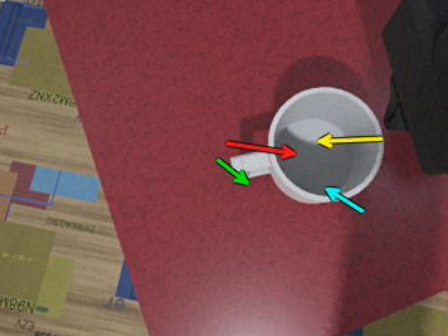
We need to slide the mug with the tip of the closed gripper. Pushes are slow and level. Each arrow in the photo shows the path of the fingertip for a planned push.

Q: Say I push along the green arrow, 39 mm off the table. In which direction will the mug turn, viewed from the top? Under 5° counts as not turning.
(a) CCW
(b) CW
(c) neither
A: a
